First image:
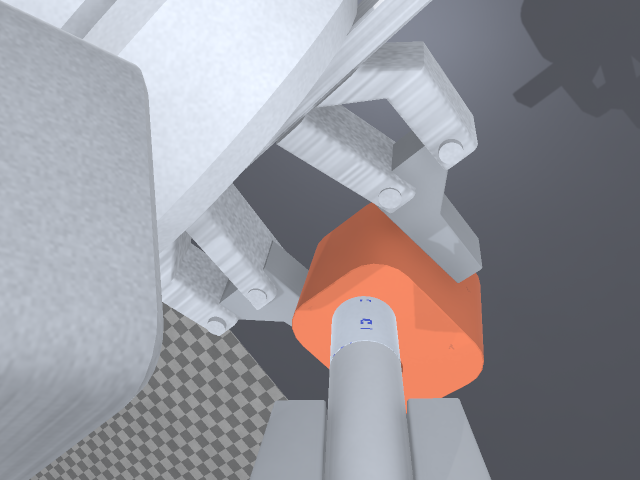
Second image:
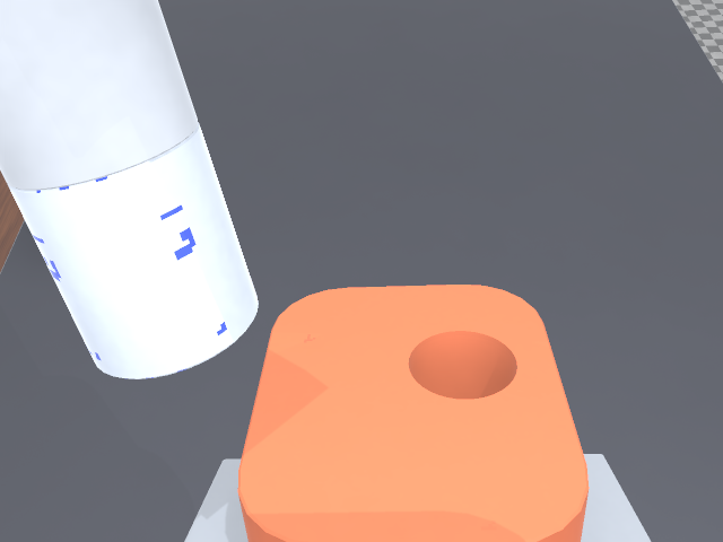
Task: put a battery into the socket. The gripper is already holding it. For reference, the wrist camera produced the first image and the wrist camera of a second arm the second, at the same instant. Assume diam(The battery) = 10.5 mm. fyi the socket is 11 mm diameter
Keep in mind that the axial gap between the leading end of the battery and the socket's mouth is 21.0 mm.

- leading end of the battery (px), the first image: (363, 321)
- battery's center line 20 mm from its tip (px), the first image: (366, 406)
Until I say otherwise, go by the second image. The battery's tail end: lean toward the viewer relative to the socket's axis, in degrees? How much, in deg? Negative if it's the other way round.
-2.8
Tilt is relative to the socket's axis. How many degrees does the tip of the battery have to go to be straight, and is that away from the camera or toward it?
2.8°, away from the camera
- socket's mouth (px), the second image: (462, 363)
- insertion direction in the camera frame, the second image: [0.06, 0.85, 0.52]
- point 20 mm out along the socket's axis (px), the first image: (366, 440)
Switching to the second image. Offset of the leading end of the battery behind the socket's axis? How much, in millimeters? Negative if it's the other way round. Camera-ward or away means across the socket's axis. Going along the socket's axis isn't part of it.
-20
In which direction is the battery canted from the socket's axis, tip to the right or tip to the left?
right
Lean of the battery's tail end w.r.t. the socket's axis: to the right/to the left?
left
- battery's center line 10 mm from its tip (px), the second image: (119, 184)
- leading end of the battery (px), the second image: (178, 329)
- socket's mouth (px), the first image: (377, 367)
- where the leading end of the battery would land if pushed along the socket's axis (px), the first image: (377, 251)
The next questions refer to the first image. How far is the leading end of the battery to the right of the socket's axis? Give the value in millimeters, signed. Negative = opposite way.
-4
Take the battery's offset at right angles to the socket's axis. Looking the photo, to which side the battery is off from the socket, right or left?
Left
